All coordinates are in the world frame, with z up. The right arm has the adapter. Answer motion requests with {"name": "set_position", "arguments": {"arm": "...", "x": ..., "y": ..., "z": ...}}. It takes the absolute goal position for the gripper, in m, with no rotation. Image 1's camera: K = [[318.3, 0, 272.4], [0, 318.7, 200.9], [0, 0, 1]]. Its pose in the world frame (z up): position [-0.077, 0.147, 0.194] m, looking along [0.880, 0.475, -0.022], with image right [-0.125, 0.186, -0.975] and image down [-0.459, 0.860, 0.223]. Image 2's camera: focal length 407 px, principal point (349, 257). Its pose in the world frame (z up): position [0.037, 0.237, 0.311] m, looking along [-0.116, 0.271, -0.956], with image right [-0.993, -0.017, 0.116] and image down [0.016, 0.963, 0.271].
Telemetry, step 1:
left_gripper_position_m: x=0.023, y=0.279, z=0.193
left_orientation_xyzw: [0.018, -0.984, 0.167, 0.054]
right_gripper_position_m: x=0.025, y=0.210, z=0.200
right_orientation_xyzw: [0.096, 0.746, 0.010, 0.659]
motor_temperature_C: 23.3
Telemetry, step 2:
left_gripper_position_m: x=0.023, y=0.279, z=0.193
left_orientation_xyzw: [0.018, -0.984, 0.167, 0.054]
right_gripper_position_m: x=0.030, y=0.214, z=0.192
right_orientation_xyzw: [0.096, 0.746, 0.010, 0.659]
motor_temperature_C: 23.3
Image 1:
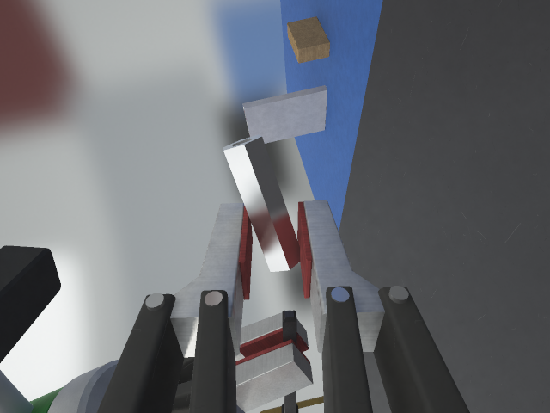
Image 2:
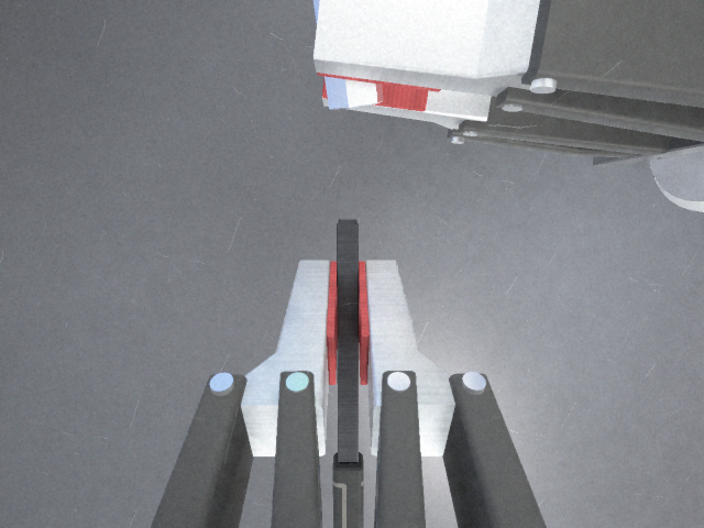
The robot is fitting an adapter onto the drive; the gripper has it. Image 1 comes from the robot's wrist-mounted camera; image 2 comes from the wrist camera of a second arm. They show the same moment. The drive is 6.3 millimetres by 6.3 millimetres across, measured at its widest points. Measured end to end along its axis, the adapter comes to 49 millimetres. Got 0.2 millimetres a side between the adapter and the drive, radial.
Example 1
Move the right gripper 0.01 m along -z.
{"name": "set_position", "arguments": {"arm": "right", "x": 0.030, "y": 0.214, "z": 0.182}}
